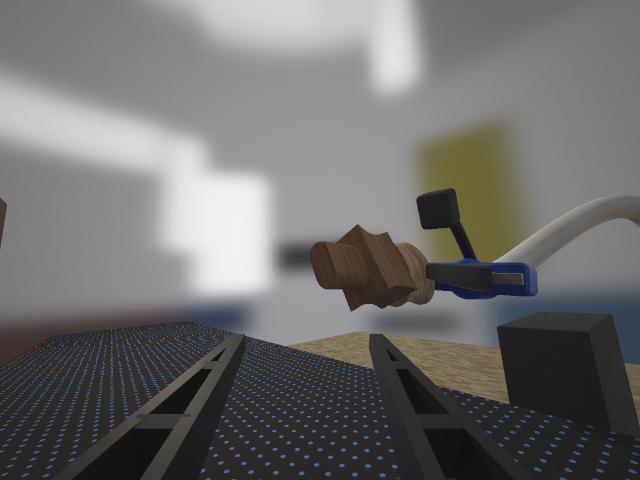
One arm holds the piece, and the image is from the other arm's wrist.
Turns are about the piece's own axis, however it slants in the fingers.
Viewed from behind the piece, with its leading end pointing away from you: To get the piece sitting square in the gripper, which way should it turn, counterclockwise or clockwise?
counterclockwise
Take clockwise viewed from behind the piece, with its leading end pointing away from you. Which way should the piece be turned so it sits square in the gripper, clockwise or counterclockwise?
counterclockwise
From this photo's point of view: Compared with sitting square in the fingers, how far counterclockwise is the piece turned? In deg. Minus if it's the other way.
31
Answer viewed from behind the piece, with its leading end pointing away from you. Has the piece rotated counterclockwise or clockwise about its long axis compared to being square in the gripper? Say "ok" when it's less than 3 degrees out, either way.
clockwise
